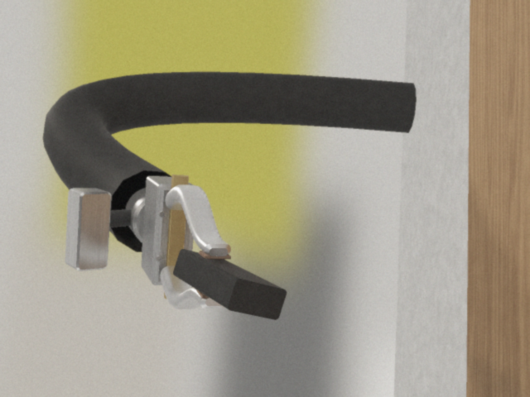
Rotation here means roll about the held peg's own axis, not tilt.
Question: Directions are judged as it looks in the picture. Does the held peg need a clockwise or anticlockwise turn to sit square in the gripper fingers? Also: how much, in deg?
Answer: Anticlockwise, 15 degrees

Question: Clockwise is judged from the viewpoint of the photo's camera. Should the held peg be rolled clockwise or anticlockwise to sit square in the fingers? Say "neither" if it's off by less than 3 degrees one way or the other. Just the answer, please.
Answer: Anticlockwise

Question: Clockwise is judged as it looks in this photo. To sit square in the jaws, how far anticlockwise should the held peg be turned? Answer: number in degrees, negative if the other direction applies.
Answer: 15

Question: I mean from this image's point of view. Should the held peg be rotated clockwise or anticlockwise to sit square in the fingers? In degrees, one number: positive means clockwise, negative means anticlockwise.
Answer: -15
